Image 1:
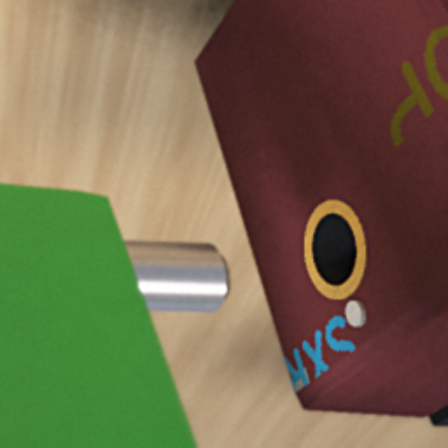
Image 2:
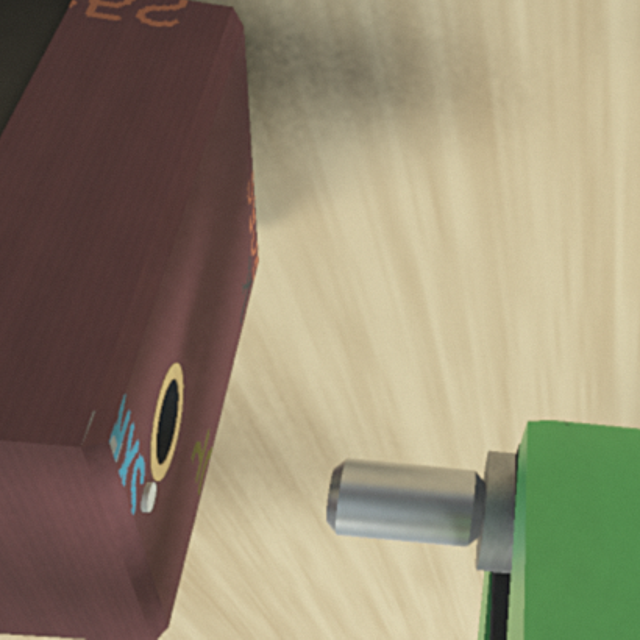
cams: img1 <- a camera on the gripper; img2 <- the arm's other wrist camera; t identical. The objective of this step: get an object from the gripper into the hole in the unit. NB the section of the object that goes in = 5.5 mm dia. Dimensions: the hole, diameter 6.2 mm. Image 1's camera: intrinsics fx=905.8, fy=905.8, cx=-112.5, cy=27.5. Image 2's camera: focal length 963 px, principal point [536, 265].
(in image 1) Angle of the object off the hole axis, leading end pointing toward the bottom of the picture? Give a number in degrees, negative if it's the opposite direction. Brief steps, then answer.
Leading end at [218, 277]
10 mm back along its center line: [100, 273]
If it were straight, that would be at [101, 267]
The difference has a component of 6.7 px toward the bottom of the picture
At about 12.88 px/mm, that's 6.7 / 12.88 = 0.5 mm
Its back end leans asin(0.5 / 10) = 3° that way, so its leading end points toward the top of the picture
Final answer: -3

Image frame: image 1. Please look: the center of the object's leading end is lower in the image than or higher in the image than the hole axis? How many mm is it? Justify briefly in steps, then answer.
Leading end at [218, 277], hole at [333, 249]
Gap along the axis ≈ 12.3 mm
Pushed straight in, it lands at [356, 289]
Its miss has a component of 38.1 px toward the bottom of the picture
Scale that way ≈ 12.09 px/mm
Offset = 38.1 / 12.09 = 3.2 mm
Final answer: 3.2 mm lower

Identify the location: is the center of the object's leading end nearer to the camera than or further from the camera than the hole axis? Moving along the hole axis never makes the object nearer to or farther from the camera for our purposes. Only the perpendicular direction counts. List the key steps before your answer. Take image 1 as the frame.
Image 1: leading end at [218, 277], hole at [333, 249]
Image 2: leading end at [330, 494], hole at [167, 421]
Let g be the gap along the axis, d the offset away from image 1's camera, and s the offset downward in image 1
s ≈ 3.1 mm
In image 1 it looks 8.4 mm out along the axis: 0.82 g + 0.57 d - 0.01 s = 8.4
In image 2 it looks 4.1 mm across the axis (down is positive): -0.86 d + 0.51 s = 4.1
Solving: g = 12.3 mm, d = -2.9 mm
Final answer: Nearer
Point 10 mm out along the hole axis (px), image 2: [307, 434]
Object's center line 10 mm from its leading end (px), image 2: [468, 508]
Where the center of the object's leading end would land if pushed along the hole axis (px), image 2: [153, 480]
